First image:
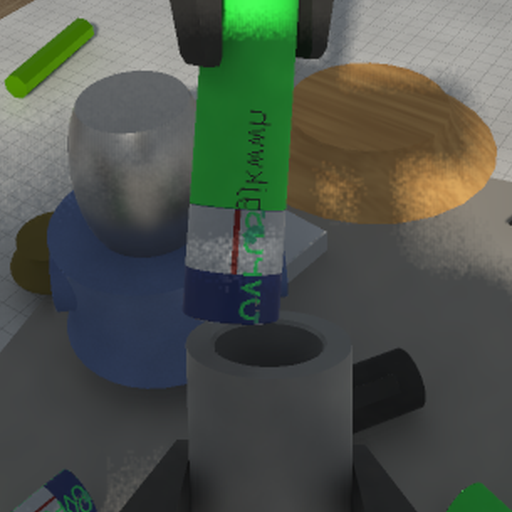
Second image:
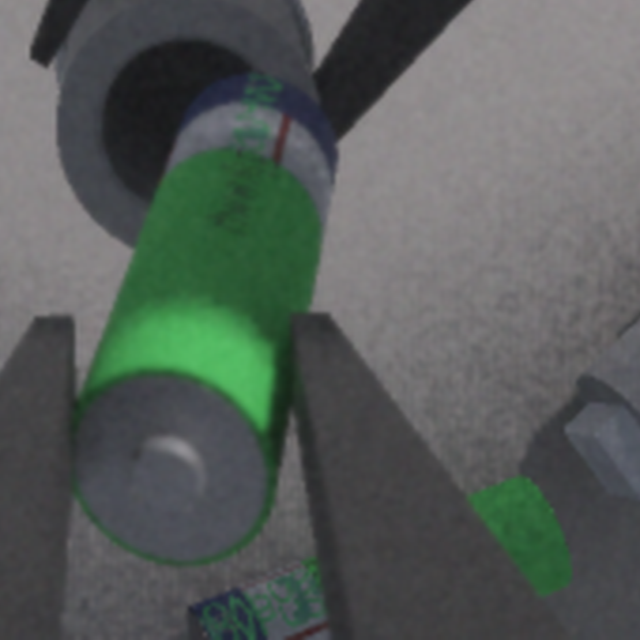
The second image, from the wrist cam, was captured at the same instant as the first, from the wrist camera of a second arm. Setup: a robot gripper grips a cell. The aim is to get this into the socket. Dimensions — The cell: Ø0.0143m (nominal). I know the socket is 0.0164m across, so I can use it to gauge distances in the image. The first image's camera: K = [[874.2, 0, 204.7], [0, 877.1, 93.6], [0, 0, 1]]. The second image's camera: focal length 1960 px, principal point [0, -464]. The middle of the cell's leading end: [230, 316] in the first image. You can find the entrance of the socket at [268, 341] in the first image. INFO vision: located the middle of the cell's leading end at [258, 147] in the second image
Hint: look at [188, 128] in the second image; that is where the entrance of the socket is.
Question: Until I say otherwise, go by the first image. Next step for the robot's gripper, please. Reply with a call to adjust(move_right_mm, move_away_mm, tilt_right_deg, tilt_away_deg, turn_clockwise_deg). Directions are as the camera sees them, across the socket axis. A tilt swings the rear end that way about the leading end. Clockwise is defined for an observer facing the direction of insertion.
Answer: adjust(5.6, 2.8, -5, -12, 0)
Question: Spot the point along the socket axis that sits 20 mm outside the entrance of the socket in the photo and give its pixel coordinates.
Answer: [266, 211]
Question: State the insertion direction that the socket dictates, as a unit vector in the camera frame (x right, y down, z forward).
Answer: [0.02, 0.99, 0.13]
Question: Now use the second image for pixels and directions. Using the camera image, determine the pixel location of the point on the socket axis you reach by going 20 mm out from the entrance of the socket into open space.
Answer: [193, 196]
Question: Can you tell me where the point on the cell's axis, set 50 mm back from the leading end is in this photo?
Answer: [168, 469]
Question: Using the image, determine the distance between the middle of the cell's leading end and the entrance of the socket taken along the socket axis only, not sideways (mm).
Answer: 5.1 mm
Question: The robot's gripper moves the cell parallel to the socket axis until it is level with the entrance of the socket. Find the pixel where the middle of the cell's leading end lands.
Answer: [255, 131]
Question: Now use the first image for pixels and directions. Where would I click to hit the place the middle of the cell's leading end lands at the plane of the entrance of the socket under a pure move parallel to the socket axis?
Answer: [231, 349]
